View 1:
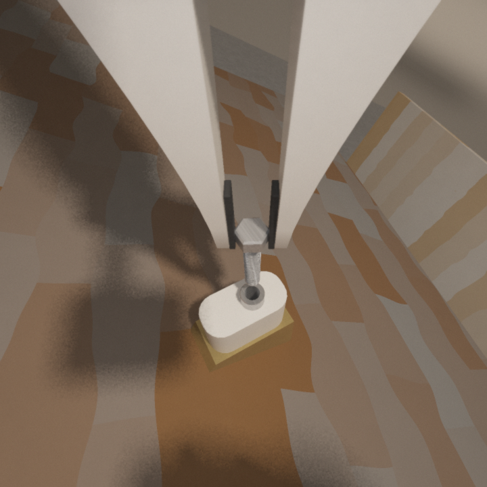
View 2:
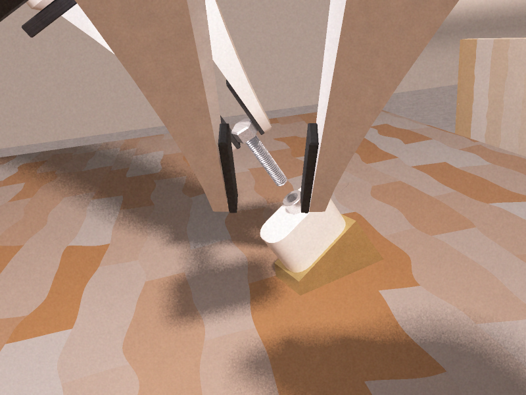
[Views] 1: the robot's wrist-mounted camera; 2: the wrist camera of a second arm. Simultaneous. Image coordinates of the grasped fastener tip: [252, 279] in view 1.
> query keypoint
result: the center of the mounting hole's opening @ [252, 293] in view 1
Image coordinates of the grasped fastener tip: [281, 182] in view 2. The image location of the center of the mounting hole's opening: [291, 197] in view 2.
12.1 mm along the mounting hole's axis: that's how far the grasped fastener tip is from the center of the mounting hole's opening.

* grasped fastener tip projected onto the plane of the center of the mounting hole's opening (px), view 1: [252, 289]
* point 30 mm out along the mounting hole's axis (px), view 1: [251, 266]
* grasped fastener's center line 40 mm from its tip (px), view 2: [246, 133]
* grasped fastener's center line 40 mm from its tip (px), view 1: [251, 237]

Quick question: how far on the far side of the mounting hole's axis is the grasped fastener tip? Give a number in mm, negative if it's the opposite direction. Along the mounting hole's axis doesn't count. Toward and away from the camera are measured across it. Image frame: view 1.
2.2

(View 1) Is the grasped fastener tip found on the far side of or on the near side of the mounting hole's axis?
far side

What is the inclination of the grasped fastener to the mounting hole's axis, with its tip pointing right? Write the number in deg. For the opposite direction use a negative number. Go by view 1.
0
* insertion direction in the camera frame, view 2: [0.52, 0.68, 0.52]

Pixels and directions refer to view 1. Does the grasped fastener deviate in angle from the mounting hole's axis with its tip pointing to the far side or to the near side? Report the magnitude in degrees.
far side, 2°

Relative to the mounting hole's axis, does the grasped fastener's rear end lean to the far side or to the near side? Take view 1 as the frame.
near side
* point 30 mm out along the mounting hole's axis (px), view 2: [267, 162]
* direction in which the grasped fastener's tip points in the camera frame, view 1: [0.02, 0.53, 0.85]
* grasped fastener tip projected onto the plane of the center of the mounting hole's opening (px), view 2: [291, 195]
